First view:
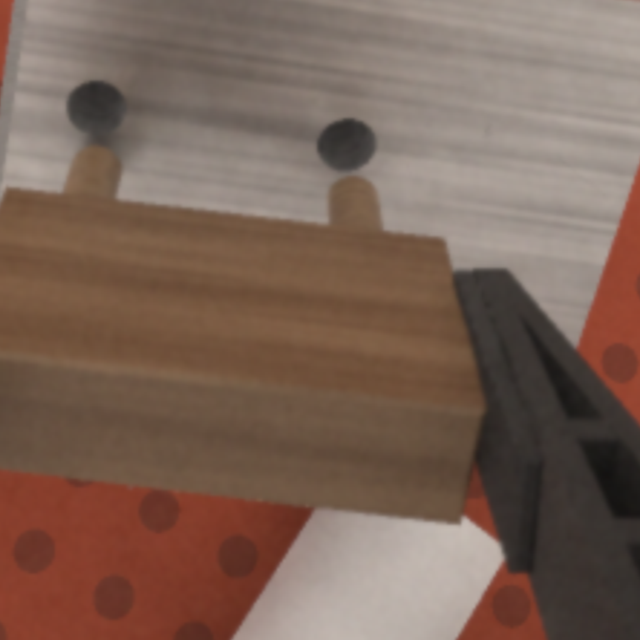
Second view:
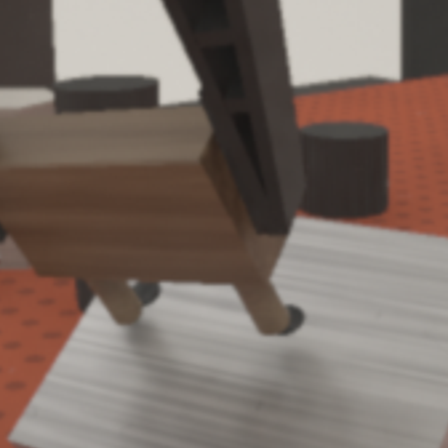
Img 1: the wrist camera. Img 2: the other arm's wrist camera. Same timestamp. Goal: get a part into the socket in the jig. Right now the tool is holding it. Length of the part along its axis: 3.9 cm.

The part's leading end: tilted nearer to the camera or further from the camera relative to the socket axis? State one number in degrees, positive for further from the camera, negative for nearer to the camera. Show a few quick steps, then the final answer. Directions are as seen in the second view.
If it were straight, the part would be seen about 43° from end-on
It's seen about 47° from end-on
Its tail end leans 47 - 43 = 4° further from the camera, so its leading end points nearer to the camera
=> -4
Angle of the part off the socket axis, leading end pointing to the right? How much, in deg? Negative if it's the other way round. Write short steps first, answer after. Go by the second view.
Leading end at (199, 320)
30 mm back along its center line: (116, 184)
If it were straight, that would be at (132, 185)
The difference has a component of 13.4 px to the left
At about 7.27 px/mm, that's 13.4 / 7.27 = 1.8 mm
Its tail end leans asin(1.8 / 30) = 3° that way, so its leading end points to the right
=> 3
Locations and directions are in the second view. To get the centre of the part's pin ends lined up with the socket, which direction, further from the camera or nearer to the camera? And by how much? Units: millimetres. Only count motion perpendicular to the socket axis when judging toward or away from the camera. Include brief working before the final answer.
The second view: leading end at (199, 320), socket at (212, 306)
The first view: leading end at (224, 181), socket at (222, 126)
Let g be the gap along the axis, d the offset away from the second view's camera, and s the offset to the right in the second view
s ≈ -2.7 mm
In the second view it looks -1.1 mm out along the axis: 0.69 g + 0.72 d + 0.01 s = -1.1
In the first view it looks 5.5 mm out along the axis: 0.46 g - 0.77 d - 0.45 s = 5.5
Solving: g = 2.6 mm, d = -4.0 mm
=> Further, 4.0 mm
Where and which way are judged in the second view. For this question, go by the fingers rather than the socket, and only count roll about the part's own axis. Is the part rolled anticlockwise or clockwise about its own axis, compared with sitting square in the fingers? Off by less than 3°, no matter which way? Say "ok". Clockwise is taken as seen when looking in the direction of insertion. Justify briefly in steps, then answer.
Across its leading end, its midline runs from (193, 332) to (205, 307)
Square in the fingers, that would run from (194, 333) to (203, 307)
So it's rolled about 6° clockwise
=> Clockwise
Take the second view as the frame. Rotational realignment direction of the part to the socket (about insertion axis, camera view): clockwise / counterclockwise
clockwise
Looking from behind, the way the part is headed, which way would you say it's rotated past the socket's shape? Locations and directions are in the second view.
Counterclockwise.
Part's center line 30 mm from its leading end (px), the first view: (211, 363)
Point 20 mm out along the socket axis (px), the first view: (233, 230)
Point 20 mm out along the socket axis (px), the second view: (171, 221)
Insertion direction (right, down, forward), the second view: [0.36, 0.65, 0.67]
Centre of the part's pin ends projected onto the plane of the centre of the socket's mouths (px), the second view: (204, 330)
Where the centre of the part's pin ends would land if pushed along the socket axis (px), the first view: (223, 168)
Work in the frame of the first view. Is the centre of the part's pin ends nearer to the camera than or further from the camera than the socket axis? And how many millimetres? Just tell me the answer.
Further, 4.8 mm
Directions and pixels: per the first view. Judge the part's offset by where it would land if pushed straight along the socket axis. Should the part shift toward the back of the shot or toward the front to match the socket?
Toward the front
